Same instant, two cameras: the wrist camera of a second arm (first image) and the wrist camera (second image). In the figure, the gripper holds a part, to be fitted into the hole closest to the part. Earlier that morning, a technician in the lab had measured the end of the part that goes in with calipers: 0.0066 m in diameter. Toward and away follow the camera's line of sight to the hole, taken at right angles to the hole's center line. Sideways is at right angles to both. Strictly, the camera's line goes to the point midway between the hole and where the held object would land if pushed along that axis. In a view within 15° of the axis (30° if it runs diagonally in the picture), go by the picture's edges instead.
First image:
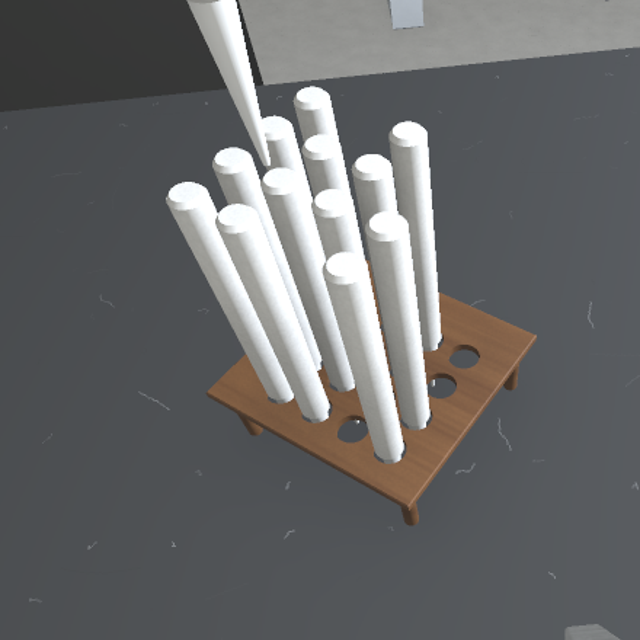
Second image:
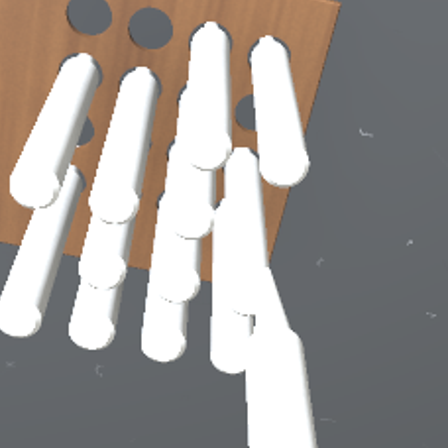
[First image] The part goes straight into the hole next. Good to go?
Yes. It's lined up and straight, so guide it straight in.
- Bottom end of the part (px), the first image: [267, 163]
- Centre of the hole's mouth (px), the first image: [352, 428]
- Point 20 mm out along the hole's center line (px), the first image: [337, 385]
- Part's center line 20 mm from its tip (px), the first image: [218, 19]
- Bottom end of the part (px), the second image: [266, 271]
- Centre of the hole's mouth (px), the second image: [255, 114]
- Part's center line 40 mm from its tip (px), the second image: [280, 417]
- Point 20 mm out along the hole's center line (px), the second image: [258, 145]
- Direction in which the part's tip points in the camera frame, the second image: [-0.07, -0.53, 0.85]
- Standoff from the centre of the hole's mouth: 78.8 mm
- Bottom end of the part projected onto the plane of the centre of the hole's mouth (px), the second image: [253, 111]
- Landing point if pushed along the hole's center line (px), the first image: [354, 428]

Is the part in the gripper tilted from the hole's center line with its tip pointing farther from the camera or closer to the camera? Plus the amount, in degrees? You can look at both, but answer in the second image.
0°

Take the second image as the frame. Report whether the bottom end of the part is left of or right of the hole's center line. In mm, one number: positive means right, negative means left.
-0.4
